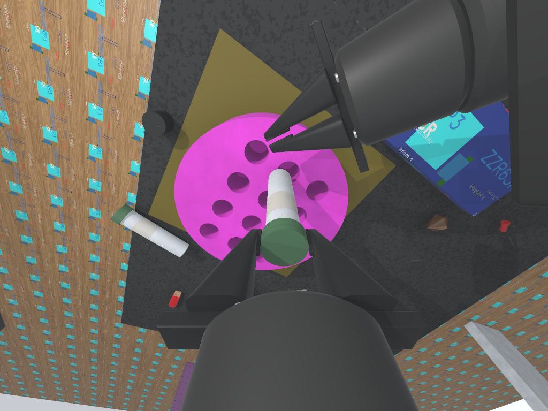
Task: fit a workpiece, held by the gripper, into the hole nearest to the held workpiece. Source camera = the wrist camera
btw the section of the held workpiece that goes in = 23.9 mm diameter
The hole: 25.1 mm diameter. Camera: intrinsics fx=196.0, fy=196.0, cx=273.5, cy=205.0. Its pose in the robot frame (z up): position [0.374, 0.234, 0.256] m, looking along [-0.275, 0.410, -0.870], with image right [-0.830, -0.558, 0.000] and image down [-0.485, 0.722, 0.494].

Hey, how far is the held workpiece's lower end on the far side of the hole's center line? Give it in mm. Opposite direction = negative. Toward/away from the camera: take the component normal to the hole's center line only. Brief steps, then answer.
Tip at x=279, y=179, hole at x=288, y=172
Gap along the axis ≈ 5.5 mm
Pushed straight in, it lands at x=279, y=177
Its miss has a component of 3.5 px away from the camera
Scale that way ≈ 0.87 px/mm
Offset = 3.5 / 0.87 = 4.0 mm
=> +4.0

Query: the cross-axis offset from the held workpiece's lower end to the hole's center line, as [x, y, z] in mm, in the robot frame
[-4.8, -9.8, 0.0]

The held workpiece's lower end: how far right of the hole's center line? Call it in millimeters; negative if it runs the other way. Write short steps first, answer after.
Tip at x=279, y=179, hole at x=288, y=172
Gap along the axis ≈ 5.5 mm
Pushed straight in, it lands at x=279, y=177
Its miss has a component of 9.3 px left
Scale that way ≈ 0.92 px/mm
Offset = 9.3 / 0.92 = 10.1 mm
=> -10.1

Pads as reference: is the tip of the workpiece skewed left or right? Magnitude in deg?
0 degrees

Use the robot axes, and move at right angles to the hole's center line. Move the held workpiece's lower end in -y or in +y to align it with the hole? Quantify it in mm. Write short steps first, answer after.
Move right ≈ 10.1 mm, along [-0.74, -0.67, 0.00]
Move away from the camera ≈ -4.0 mm, along [-0.67, 0.74, 0.00]
y: 10.1 × -0.67 + -4.0 × 0.74 = -9.7 mm
=> -y, 9.7 mm

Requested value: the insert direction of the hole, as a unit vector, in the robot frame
[0.00, 0.00, -1.00]

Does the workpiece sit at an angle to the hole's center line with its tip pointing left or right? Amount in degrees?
0 degrees

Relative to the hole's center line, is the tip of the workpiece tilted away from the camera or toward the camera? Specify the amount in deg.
0 degrees

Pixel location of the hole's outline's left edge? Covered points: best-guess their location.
x=276, y=174

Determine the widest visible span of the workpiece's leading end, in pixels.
20 px

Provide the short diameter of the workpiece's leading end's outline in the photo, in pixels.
19 px

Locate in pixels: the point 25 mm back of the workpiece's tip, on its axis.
x=280, y=189

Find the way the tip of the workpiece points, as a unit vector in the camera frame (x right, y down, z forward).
[0.00, -0.50, 0.87]
